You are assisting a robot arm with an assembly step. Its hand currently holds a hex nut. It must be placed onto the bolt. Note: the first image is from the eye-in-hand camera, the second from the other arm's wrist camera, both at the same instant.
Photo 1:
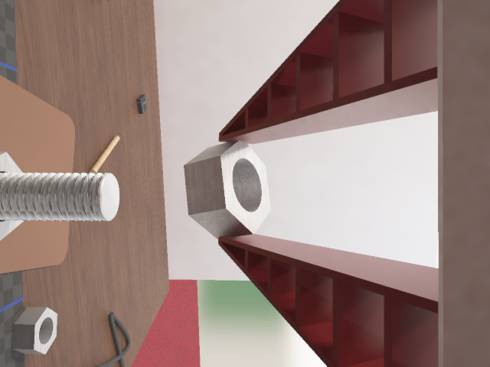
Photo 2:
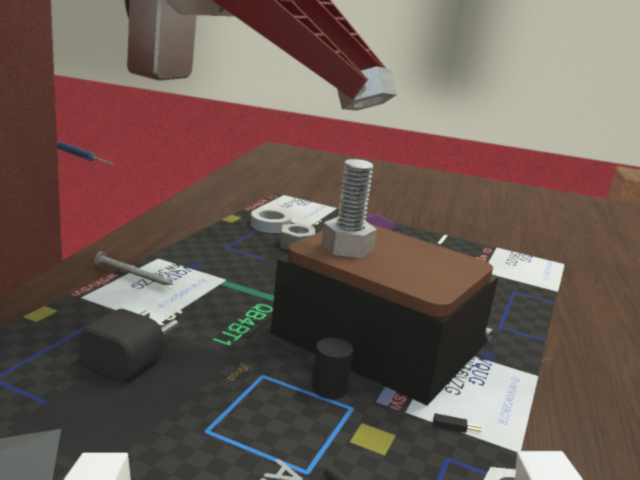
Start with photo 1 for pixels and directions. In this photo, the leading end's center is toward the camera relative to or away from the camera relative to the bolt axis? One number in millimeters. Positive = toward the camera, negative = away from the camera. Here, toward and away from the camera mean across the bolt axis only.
-0.7
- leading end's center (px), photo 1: (211, 192)
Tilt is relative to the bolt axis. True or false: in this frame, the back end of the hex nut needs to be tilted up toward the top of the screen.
False
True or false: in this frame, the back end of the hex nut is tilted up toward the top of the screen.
True
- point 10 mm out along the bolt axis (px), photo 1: (141, 197)
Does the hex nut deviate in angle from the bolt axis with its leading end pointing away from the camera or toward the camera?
away
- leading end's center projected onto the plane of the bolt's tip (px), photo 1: (111, 192)
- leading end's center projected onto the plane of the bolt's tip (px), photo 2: (361, 162)
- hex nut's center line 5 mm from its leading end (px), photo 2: (367, 93)
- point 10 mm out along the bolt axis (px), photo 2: (361, 144)
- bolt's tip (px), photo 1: (111, 196)
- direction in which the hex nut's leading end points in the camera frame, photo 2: [0.23, 0.97, -0.02]
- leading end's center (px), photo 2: (369, 102)
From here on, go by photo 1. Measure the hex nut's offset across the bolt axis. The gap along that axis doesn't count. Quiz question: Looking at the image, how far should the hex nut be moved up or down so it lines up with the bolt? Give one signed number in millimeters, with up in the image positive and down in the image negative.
-1.5 mm
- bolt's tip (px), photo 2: (358, 163)
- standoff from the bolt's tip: 32.4 mm
